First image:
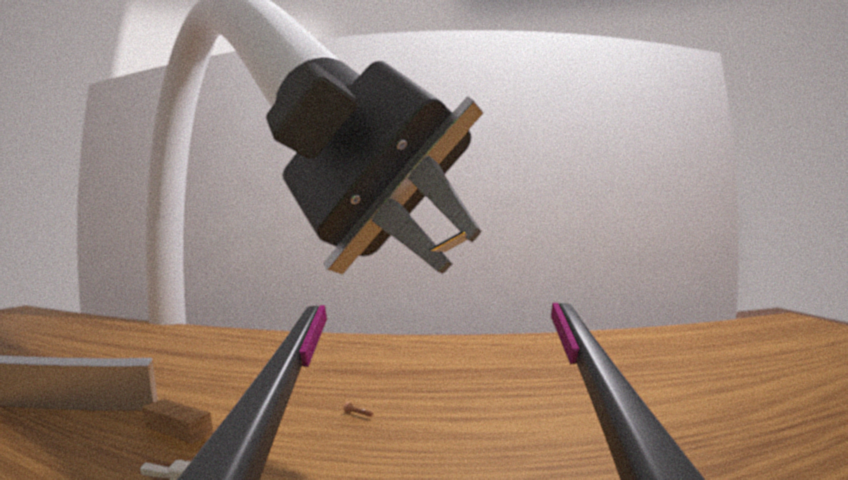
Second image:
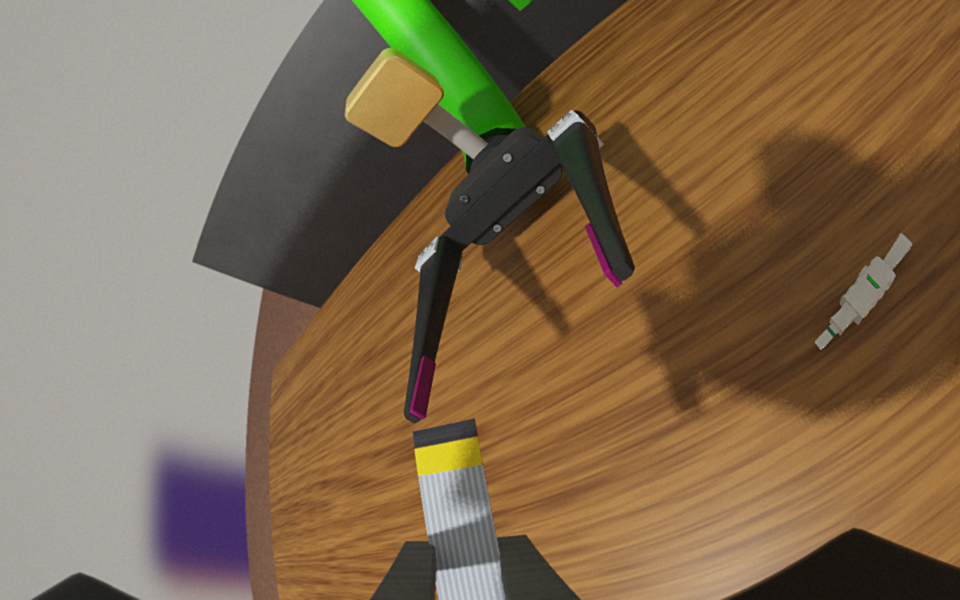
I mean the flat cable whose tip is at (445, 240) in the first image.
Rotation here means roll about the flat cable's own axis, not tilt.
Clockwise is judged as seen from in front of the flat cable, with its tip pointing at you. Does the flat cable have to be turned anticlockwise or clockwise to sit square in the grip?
Anticlockwise

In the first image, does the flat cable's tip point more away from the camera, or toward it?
Toward

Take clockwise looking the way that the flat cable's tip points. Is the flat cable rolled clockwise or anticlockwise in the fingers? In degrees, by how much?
18° anticlockwise
